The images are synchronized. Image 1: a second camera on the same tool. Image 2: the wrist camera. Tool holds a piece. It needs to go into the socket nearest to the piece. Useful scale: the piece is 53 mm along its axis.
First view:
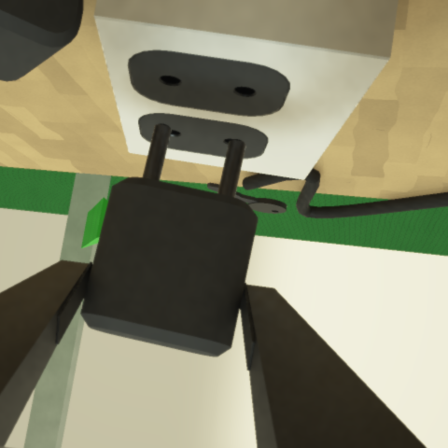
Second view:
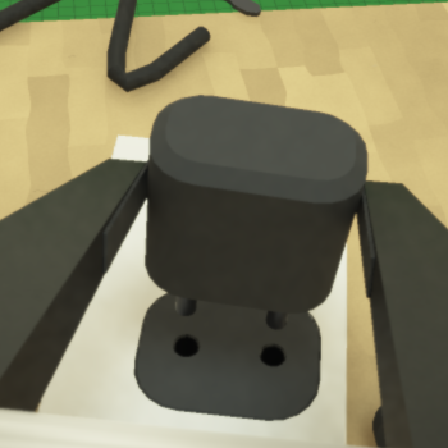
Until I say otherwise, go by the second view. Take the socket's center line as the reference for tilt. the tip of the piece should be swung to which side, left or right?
right

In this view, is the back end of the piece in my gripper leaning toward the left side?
No

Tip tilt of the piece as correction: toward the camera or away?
As correction, the tip should be tilted 3° toward the camera.
